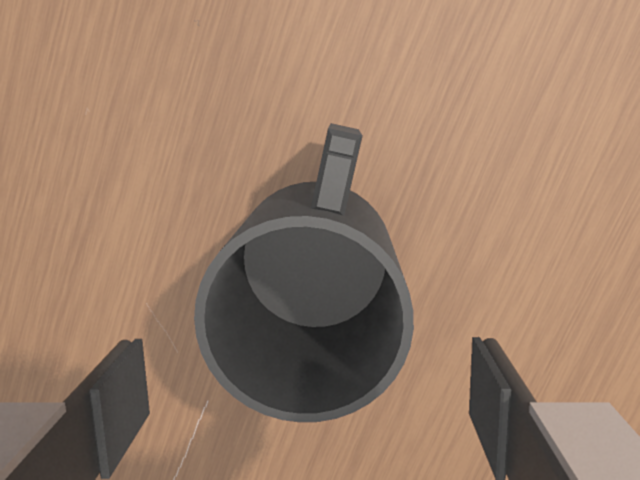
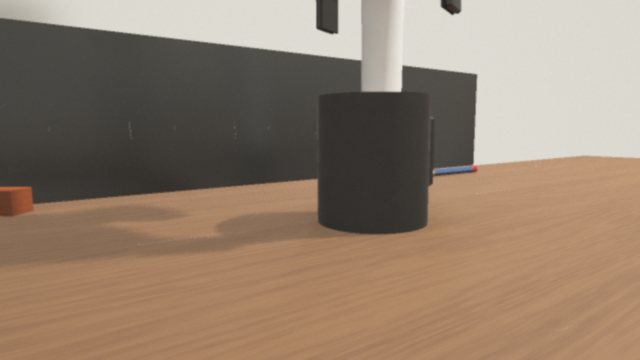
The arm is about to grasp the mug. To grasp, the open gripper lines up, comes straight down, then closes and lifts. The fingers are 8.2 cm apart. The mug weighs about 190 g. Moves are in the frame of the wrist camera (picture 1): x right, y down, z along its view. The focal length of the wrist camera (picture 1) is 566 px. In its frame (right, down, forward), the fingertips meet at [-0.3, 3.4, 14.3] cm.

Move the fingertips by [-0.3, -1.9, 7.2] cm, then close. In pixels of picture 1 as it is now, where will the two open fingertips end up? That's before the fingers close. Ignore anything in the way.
[197, 281] and [411, 279]

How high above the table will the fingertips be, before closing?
5.7 cm

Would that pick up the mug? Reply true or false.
true

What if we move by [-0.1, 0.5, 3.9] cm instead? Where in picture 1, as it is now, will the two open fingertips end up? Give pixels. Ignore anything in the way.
[181, 361] and [434, 360]

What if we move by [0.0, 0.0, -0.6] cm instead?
[140, 381] and [475, 381]

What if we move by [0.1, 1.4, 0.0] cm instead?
[152, 431] and [475, 432]

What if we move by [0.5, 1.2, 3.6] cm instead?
[195, 385] and [453, 384]

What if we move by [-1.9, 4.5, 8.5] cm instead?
[164, 435] and [366, 436]

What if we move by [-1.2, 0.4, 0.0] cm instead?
[101, 390] and [423, 390]

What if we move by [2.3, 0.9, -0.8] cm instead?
[231, 421] and [576, 422]
